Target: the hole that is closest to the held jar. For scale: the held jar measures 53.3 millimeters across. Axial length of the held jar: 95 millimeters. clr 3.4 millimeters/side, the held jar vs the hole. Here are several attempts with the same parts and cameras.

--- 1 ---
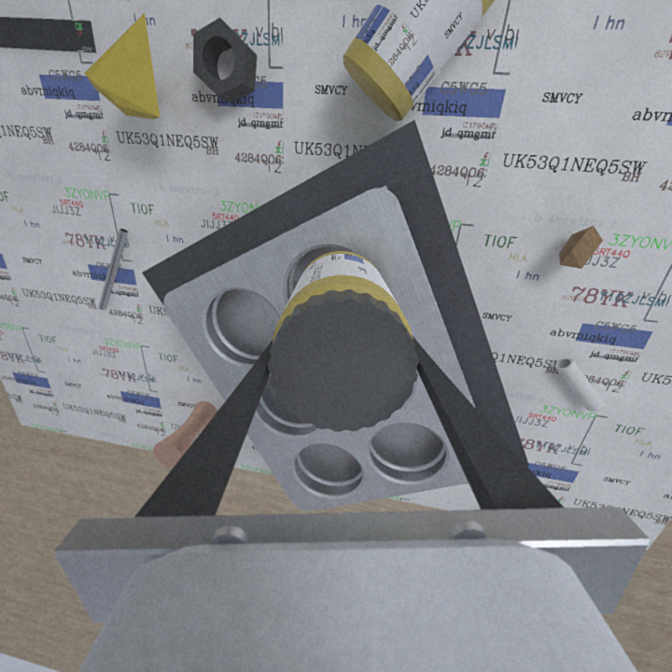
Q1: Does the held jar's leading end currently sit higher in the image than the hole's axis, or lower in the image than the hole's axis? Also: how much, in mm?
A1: Higher, 3 mm

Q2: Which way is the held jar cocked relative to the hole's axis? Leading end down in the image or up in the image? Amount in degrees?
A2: Down, 1 deg

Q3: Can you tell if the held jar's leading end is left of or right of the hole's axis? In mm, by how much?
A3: Right, 10 mm
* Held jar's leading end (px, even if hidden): (341, 294)

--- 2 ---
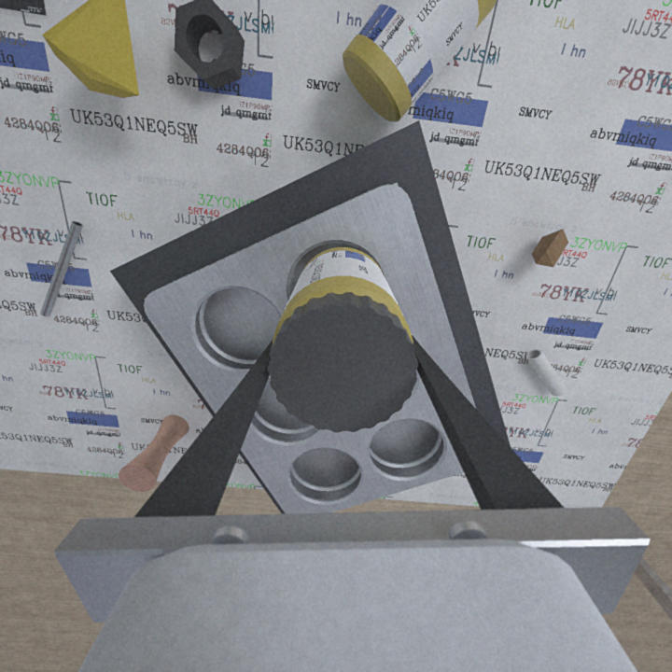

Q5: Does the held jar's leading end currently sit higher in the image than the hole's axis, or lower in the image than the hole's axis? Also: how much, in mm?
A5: Higher, 3 mm

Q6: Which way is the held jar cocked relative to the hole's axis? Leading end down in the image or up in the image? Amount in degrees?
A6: Up, 2 deg

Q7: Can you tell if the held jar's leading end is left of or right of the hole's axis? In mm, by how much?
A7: Right, 4 mm
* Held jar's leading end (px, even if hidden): (342, 291)

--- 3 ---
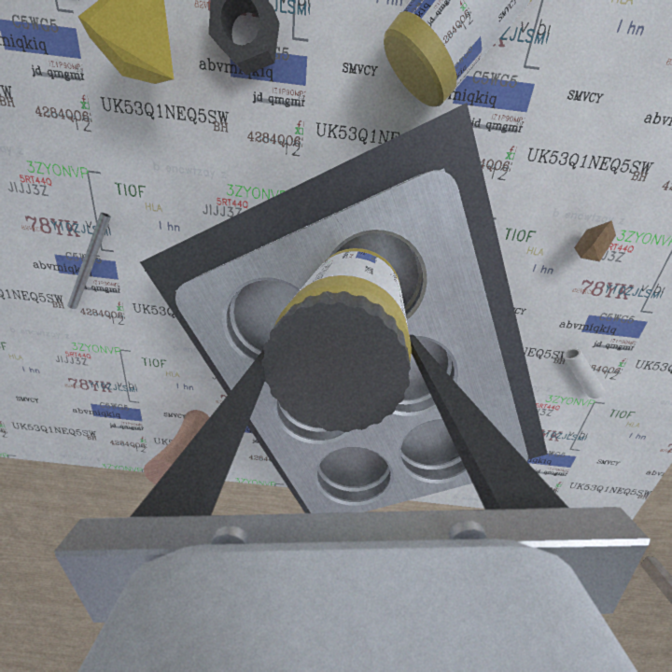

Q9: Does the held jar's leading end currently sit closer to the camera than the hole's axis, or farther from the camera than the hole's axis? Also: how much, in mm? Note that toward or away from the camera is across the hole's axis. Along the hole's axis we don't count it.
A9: Farther, 2 mm

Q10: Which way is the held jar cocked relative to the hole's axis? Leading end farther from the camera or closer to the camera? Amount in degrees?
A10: 0 deg

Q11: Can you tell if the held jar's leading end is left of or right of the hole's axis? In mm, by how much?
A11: Left, 12 mm
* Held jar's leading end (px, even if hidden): (355, 292)

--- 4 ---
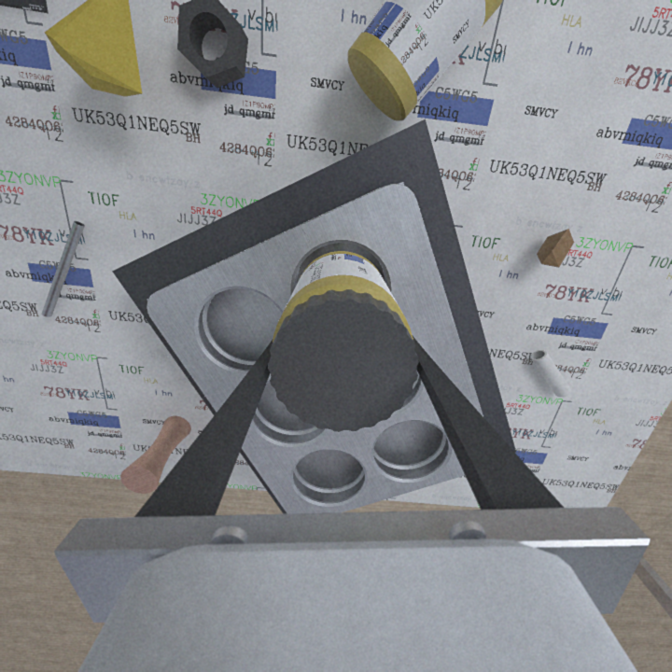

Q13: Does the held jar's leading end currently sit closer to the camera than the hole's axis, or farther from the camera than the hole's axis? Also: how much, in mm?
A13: 0 mm

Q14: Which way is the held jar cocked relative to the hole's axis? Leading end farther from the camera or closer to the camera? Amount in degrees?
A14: 0 deg

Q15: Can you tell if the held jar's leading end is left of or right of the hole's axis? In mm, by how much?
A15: 0 mm
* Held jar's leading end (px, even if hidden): (341, 294)

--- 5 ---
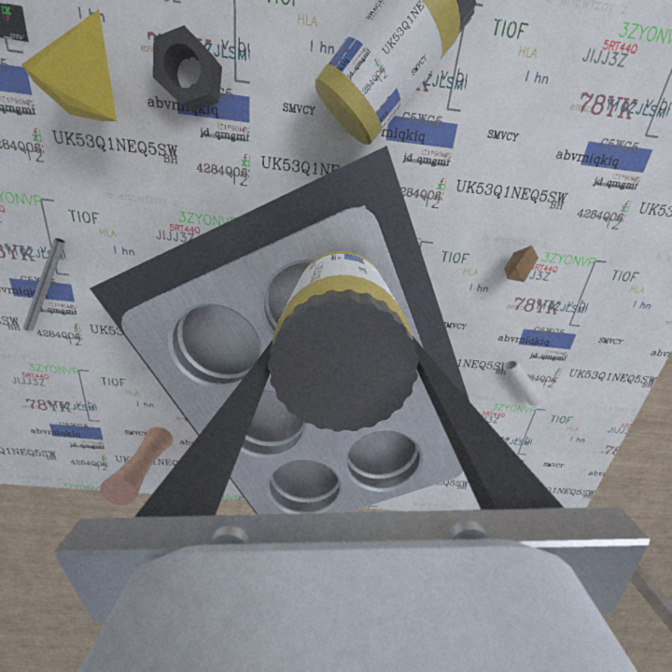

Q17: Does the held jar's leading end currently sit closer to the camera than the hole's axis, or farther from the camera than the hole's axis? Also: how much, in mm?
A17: Closer, 15 mm

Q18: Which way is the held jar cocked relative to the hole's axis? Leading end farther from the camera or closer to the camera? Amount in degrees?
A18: Closer, 1 deg

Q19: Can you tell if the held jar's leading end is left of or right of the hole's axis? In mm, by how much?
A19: Right, 19 mm
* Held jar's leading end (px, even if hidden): (341, 294)

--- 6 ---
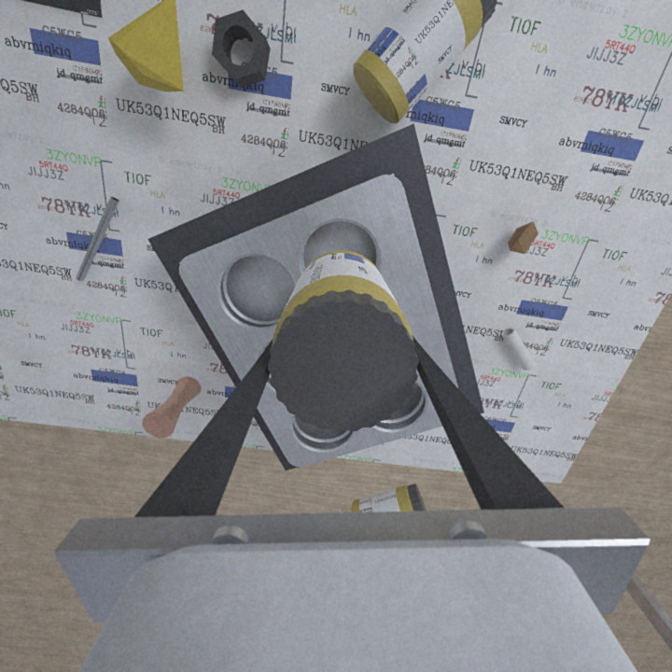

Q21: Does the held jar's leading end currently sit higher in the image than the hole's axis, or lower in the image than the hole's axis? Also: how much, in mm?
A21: Lower, 9 mm

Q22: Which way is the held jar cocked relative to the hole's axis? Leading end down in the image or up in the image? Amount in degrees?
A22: 0 deg

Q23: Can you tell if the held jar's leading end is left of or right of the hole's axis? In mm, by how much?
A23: 0 mm
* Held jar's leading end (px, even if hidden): (341, 293)

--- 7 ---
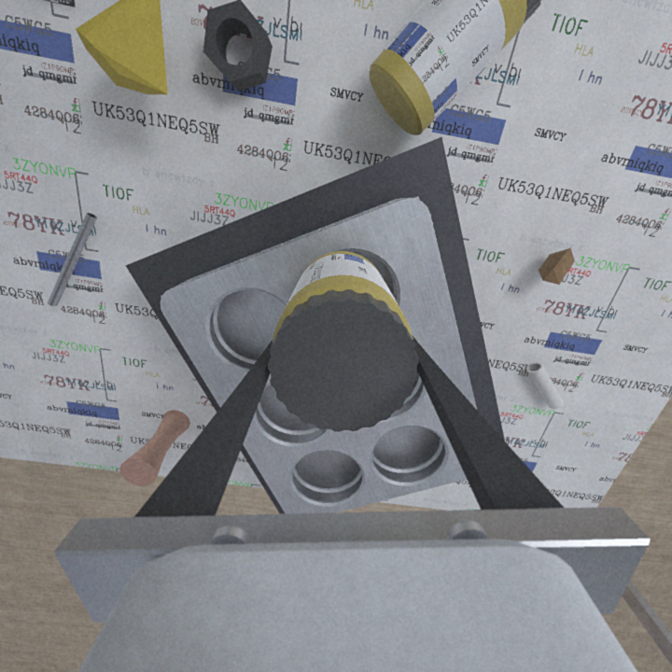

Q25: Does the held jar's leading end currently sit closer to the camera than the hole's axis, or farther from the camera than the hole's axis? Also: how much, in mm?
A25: Closer, 6 mm

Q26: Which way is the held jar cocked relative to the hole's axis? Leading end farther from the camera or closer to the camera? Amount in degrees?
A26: 0 deg

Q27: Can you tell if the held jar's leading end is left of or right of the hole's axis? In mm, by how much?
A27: Left, 7 mm
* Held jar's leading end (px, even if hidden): (341, 294)
